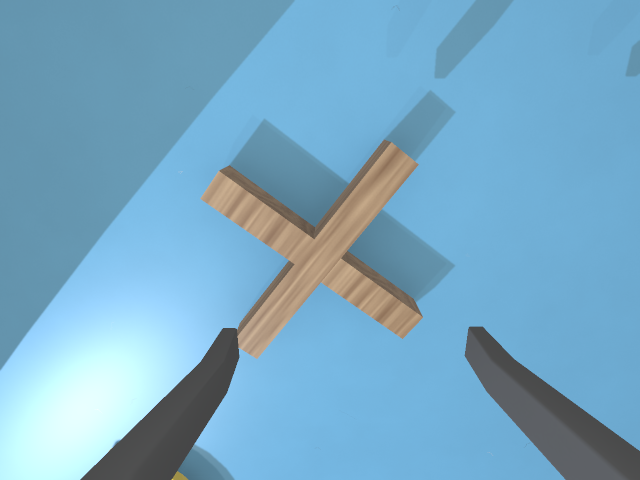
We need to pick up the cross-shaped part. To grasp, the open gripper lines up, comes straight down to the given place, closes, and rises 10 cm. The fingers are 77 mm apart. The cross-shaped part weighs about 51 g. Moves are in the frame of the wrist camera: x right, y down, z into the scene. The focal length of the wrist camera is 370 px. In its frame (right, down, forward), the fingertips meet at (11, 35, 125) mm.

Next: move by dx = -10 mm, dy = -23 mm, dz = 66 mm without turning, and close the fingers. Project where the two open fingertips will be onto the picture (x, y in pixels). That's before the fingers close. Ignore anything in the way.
(246, 262) and (395, 261)

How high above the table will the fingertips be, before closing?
16 mm

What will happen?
It's held firmly, and lifts cleanly.

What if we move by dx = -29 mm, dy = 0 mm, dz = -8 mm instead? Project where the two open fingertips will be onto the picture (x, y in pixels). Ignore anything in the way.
(142, 350) and (386, 348)

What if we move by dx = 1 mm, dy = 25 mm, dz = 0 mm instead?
(240, 416) and (468, 415)

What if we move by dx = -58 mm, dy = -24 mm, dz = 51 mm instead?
(140, 263) and (302, 262)
